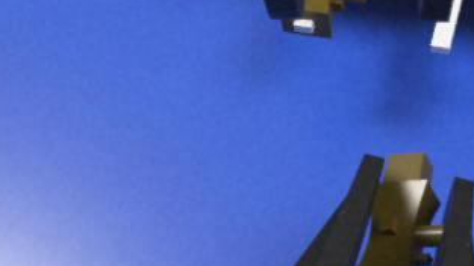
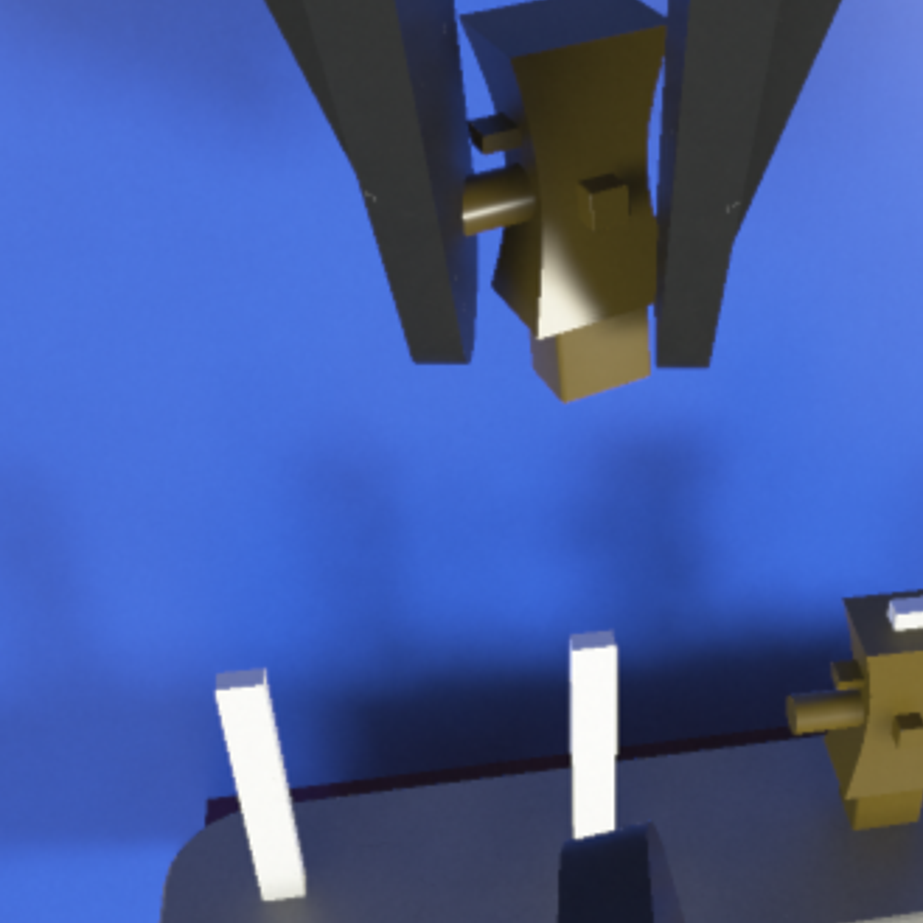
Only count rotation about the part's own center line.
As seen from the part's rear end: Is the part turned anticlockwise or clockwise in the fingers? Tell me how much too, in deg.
27 degrees anticlockwise
